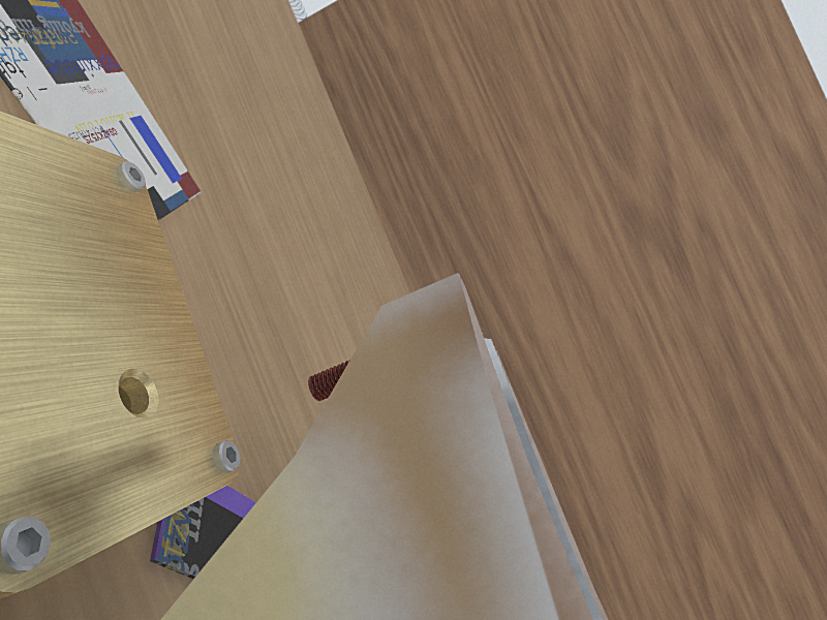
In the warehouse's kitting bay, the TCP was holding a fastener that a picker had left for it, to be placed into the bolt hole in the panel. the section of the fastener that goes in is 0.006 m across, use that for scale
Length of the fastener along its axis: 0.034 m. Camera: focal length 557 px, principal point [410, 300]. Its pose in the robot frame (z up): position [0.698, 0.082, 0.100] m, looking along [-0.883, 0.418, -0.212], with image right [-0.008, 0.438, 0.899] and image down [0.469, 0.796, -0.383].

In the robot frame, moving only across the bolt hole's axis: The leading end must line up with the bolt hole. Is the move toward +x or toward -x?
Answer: +x

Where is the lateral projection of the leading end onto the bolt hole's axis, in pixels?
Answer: [237, 350]

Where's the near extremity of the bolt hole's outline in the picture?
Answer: [125, 397]

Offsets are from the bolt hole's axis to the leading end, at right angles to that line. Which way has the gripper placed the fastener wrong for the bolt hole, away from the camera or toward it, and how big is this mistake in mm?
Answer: Away from the camera, 24 mm.

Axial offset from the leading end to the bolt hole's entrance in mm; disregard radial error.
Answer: 22 mm

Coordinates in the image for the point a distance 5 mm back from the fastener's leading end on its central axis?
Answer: [334, 380]

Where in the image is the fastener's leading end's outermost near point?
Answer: [309, 391]

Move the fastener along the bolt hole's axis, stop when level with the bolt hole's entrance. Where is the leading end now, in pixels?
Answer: [231, 422]

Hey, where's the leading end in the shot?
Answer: [314, 388]

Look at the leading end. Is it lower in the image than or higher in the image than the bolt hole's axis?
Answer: Lower

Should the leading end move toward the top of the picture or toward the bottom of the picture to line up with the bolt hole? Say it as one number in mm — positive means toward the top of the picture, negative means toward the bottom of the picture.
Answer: 13

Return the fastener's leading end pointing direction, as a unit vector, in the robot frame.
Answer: [-0.01, 0.01, -1.00]

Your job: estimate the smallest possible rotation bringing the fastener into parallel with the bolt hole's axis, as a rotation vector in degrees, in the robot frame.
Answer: [-1, 0, 0]

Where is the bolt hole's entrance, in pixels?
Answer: [139, 393]

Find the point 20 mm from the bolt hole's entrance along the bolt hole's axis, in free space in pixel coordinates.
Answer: [229, 353]

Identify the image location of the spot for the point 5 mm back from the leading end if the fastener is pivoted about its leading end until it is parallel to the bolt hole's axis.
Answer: [334, 380]

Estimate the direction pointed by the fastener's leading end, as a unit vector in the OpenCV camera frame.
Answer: [-0.89, 0.39, 0.22]

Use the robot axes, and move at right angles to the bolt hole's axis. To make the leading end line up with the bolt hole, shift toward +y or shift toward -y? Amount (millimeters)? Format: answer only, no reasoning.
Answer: 22 mm -y

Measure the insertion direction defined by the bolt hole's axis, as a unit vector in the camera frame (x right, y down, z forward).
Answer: [-0.90, 0.38, 0.21]
